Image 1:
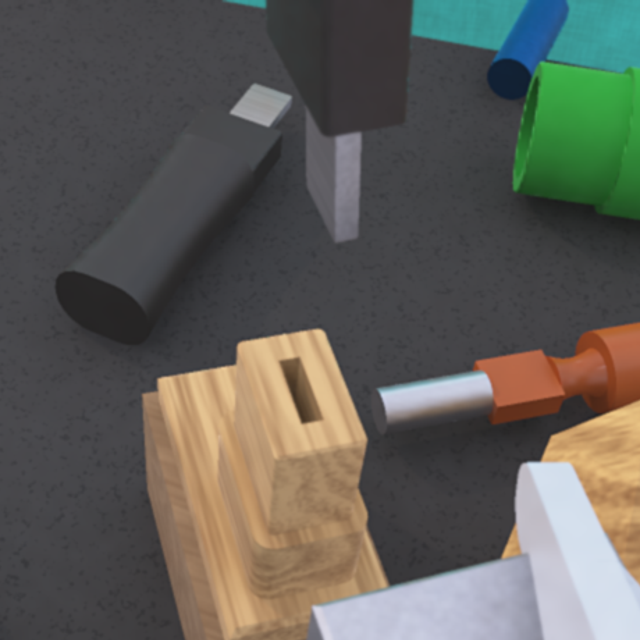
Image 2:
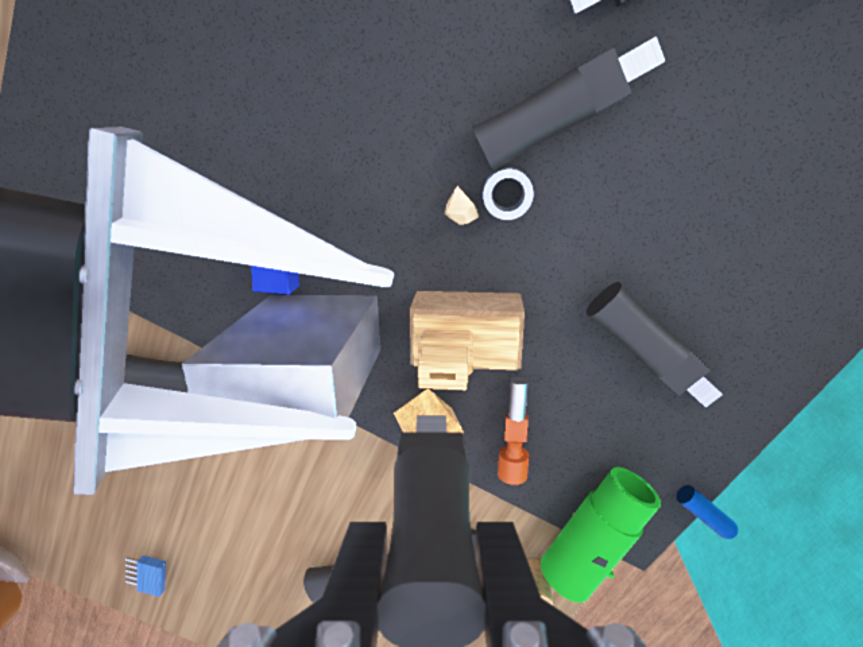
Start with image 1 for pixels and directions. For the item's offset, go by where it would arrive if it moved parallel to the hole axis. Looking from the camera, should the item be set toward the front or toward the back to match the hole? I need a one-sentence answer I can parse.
It should be set toward the back.
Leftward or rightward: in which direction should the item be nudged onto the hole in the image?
Leftward
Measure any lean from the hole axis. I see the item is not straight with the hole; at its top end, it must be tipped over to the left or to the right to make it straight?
It must be tipped to the right.
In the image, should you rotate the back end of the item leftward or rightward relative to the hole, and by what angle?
Rightward, 5°
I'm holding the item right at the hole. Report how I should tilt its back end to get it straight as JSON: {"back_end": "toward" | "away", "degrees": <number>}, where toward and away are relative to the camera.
{"back_end": "toward", "degrees": 4}
